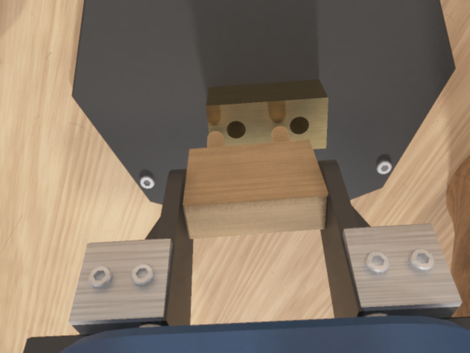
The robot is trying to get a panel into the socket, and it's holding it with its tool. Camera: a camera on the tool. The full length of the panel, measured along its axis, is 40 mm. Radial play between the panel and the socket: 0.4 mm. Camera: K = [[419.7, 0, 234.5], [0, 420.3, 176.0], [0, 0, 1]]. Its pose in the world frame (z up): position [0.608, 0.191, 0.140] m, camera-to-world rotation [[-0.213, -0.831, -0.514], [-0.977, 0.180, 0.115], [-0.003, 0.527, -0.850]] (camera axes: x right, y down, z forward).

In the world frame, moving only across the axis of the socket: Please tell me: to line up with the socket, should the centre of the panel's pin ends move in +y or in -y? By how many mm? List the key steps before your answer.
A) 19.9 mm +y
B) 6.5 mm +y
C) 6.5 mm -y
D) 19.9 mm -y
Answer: Move right ≈ 6.4 mm, along [-0.10, -1.00, 0.00]
Move away from the camera ≈ -0.6 mm, along [-1.00, 0.10, 0.00]
y: 6.4 × -1.0 + -0.6 × 0.1 = -6.5 mm
Answer: C
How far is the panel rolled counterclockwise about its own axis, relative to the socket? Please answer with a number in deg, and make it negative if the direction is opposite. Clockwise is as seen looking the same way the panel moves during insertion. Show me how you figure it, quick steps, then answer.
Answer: Across its tip, its midline runs from (207, 138) to (287, 131)
Matched to the socket, that would run from (207, 138) to (287, 131)
So it's rolled about 0°
Answer: 0
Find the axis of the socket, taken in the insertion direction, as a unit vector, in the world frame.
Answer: [0.00, 0.00, -1.00]
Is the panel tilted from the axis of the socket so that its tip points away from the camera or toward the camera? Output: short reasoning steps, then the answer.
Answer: Tip at (247, 135)
30 mm back along its center line: (253, 193)
If it were straight, that would be at (250, 188)
The difference has a component of 5.1 px away from the camera
At about 3.33 px/mm, that's 5.1 / 3.33 = 1.5 mm
Its back end leans asin(1.5 / 30) = 3° that way, so its tip points toward the camera
Answer: toward
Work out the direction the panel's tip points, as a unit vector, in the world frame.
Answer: [0.05, 0.02, -1.00]
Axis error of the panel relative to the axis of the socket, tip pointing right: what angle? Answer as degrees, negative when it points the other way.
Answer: -1
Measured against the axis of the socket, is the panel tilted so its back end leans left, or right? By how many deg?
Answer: right, 1°
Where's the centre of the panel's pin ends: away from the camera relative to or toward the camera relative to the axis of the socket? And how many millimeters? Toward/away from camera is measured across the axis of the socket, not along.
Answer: away, 0.6 mm
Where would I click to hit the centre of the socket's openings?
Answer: (267, 127)
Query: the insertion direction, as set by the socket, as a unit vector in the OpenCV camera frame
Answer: [0.00, -0.53, 0.85]
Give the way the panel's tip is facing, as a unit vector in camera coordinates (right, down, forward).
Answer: [-0.03, -0.57, 0.82]
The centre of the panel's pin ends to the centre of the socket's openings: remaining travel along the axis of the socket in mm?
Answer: 2.5 mm
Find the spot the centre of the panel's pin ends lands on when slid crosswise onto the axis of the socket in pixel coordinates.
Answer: (268, 131)
